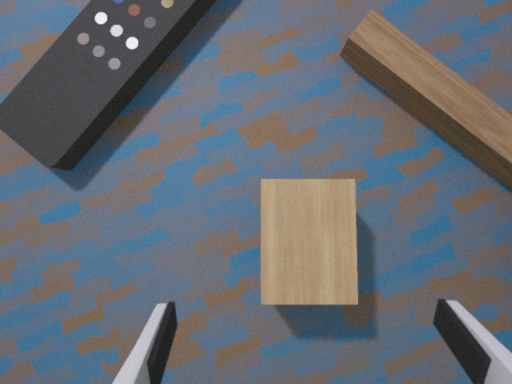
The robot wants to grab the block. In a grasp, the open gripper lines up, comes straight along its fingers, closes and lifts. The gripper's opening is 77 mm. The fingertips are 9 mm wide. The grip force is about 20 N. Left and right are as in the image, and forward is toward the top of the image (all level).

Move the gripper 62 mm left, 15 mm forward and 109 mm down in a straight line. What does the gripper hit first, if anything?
The block
